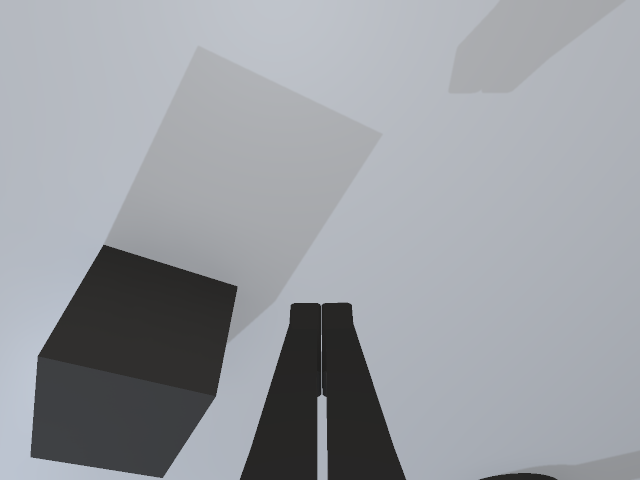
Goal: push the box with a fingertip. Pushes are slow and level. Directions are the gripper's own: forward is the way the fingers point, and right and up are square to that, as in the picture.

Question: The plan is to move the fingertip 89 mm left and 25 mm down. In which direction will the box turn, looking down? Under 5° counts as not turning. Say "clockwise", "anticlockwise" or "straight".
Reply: anticlockwise

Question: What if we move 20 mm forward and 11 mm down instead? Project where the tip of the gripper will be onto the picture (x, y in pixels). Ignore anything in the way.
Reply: (321, 290)

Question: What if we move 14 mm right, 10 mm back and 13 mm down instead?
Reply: (364, 364)

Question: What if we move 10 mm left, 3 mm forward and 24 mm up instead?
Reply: (286, 253)

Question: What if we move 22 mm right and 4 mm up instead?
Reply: (392, 306)

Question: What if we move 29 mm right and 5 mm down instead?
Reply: (410, 325)

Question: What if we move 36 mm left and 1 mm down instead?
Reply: (205, 317)

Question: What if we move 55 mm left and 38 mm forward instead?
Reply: (176, 238)

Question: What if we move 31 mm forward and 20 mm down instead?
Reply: (321, 285)
